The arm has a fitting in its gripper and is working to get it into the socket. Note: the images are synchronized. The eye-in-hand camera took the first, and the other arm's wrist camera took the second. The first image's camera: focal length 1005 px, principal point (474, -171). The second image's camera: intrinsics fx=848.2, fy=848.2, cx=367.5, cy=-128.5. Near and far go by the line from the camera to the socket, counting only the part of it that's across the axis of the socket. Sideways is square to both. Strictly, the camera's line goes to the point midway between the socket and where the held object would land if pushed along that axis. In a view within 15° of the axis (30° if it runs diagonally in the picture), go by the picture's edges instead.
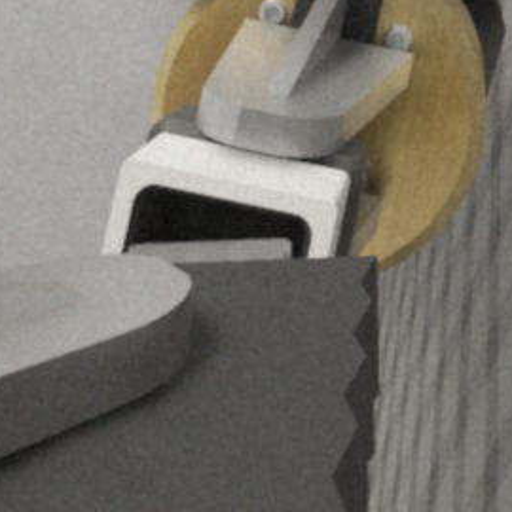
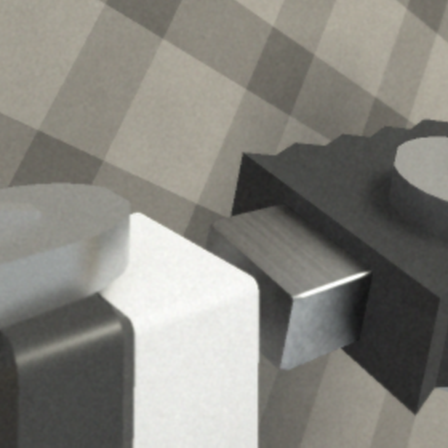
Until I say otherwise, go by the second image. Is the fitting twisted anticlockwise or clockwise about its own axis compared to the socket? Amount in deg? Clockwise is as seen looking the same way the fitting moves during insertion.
13° anticlockwise
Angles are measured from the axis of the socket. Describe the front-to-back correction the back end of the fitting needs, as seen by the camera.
Leaning toward the camera
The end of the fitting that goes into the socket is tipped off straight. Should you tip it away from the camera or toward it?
away
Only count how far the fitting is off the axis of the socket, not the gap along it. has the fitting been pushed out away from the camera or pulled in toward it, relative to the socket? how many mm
pushed out away from the camera, 1.3 mm
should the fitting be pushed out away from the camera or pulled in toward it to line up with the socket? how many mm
pulled in toward the camera, 1.3 mm
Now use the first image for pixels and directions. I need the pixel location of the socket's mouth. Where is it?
(214, 254)
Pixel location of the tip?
(212, 280)
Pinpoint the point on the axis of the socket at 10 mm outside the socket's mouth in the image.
(189, 289)
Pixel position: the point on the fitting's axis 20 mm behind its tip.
(164, 383)
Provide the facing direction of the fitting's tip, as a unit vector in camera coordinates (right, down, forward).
[-0.05, 0.01, 1.00]
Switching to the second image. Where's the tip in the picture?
(242, 293)
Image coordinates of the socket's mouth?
(189, 325)
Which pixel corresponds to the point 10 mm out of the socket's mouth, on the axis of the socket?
(269, 296)
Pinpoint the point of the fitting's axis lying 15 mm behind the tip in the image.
(341, 260)
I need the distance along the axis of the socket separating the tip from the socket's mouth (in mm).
7.7
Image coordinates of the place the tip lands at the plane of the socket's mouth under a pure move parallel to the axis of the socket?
(180, 314)
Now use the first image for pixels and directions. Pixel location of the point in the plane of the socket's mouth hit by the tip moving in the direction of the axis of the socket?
(230, 253)
